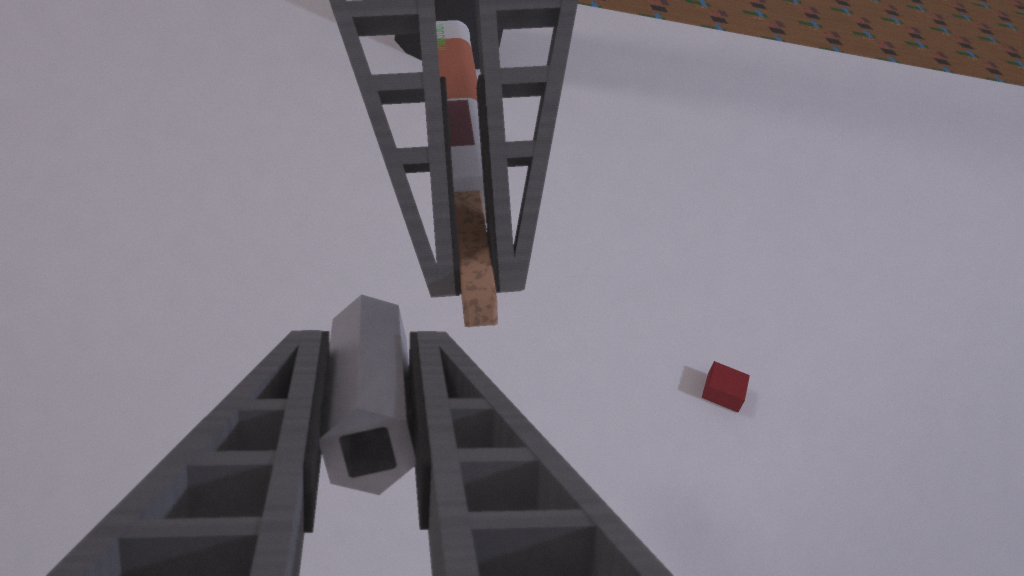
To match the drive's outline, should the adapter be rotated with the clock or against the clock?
with
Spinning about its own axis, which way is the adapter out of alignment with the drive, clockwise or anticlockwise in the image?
It's out anticlockwise.
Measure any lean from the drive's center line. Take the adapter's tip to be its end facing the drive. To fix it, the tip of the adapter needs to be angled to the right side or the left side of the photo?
It needs to be angled to the right side.
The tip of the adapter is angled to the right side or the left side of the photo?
It is angled to the left side.
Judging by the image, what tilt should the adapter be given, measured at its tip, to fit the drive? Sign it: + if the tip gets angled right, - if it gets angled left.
2°
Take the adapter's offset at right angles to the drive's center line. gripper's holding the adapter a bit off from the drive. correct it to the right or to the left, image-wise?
to the right
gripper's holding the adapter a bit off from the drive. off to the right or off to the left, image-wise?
to the left
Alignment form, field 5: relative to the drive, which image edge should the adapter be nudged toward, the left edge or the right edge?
Right edge
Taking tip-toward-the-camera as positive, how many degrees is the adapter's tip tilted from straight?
-18 degrees
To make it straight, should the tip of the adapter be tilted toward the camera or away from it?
The tip should be tilted 18° toward the camera.
